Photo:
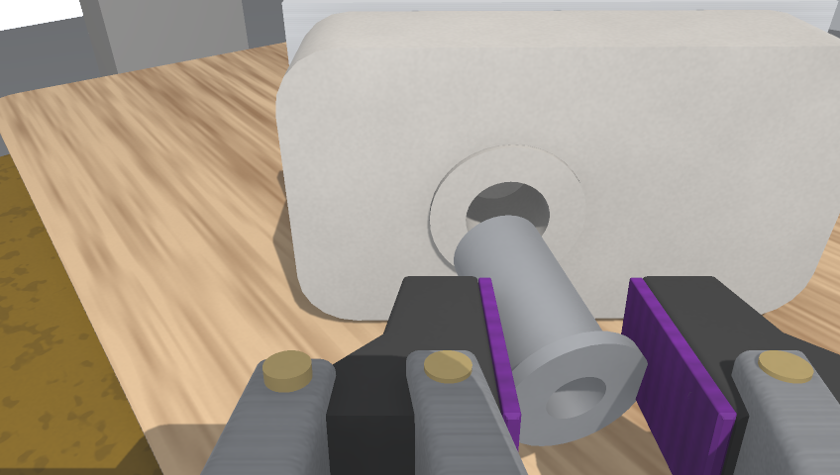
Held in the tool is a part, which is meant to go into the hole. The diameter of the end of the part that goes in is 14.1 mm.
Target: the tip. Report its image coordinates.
(496, 252)
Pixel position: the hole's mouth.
(507, 218)
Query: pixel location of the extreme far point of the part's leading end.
(503, 282)
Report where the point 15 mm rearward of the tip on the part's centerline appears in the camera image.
(533, 320)
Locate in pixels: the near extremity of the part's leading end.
(490, 218)
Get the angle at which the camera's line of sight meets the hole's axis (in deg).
33 degrees
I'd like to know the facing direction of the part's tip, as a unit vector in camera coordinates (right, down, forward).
[-0.24, -0.61, 0.76]
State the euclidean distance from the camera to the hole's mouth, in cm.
11.4 cm
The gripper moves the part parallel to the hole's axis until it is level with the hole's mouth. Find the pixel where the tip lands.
(486, 199)
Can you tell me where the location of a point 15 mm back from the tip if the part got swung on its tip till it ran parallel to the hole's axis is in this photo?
(509, 314)
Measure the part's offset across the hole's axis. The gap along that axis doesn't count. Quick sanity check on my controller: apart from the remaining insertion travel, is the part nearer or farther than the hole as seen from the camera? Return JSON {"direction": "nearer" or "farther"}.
{"direction": "nearer"}
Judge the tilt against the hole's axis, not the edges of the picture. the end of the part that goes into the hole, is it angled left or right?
left
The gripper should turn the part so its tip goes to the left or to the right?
So the tip goes to the right.
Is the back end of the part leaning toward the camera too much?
No
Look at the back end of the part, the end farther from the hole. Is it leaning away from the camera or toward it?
Away
